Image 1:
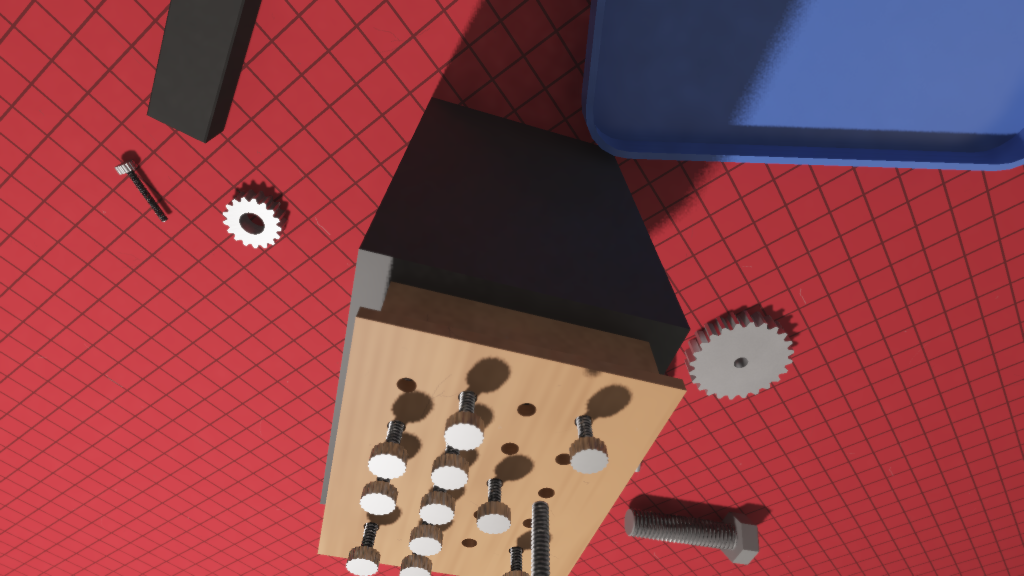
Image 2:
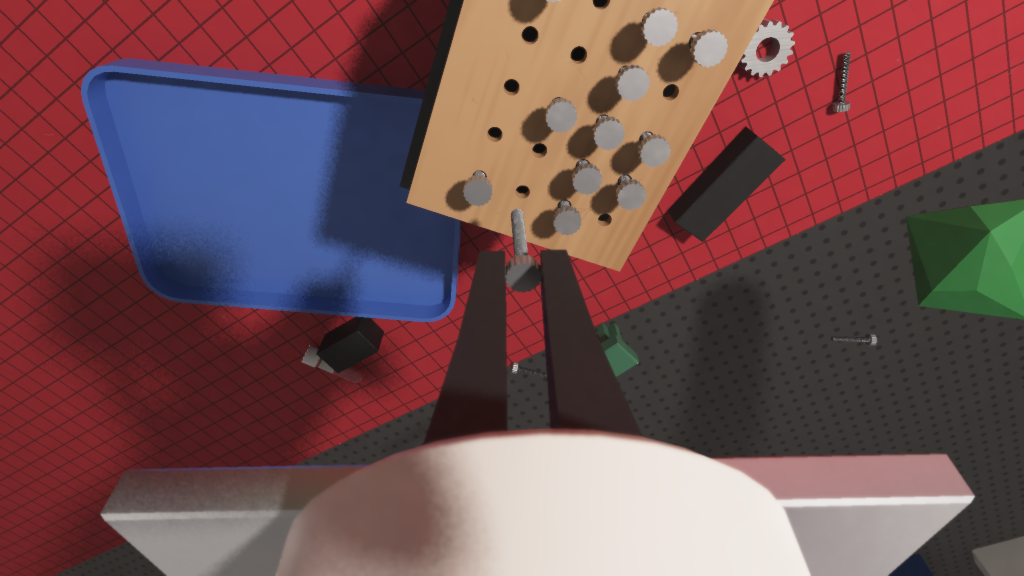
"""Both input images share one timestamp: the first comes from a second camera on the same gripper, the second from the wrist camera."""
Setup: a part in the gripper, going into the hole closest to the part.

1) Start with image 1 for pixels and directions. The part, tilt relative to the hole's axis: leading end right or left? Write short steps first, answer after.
Leading end at (540, 505)
10 mm back along its center line: (540, 560)
If it were straight, that would be at (543, 562)
The difference has a component of 2.4 px left
At about 6.36 px/mm, that's 2.4 / 6.36 = 0.4 mm
Its tail end leans asin(0.4 / 10) = 2° that way, so its leading end points right
So: right

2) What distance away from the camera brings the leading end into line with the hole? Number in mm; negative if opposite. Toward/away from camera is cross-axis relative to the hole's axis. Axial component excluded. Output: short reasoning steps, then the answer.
Image 1: leading end at (540, 505), hole at (526, 409)
Image 2: leading end at (516, 213), hole at (522, 192)
Let g be the gap along the axis, d the offset away from image 1's camera, and s the offset to the right in image 1
s ≈ 1.9 mm
In image 1 it looks 16.2 mm out along the axis: 0.72 g + 0.69 d - 0.01 s = 16.2
In image 2 it looks 5.0 mm out along the axis: 0.41 g - 0.91 d - 0.08 s = 5.0
Solving: g = 19.5 mm, d = 3.1 mm
So: -3.1

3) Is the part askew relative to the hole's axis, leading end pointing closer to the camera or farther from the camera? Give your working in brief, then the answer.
If it were straight, the part would be seen about 56° from end-on
It's seen about 53° from end-on
Its tail end leans 56 - 53 = 3° closer to the camera, so its leading end points farther from the camera
So: farther
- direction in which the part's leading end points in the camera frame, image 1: [0.04, -0.52, 0.85]
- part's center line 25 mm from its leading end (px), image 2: (523, 275)
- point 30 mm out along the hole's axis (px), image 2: (525, 248)
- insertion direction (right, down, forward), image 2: [-0.01, -0.56, 0.83]
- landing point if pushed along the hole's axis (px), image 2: (516, 180)
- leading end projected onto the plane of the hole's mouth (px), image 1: (536, 420)

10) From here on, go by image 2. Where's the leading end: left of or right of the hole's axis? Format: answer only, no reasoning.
left

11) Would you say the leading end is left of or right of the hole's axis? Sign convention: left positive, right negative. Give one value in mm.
+1.6

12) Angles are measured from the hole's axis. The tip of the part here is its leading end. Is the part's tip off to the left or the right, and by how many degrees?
The left, 2°
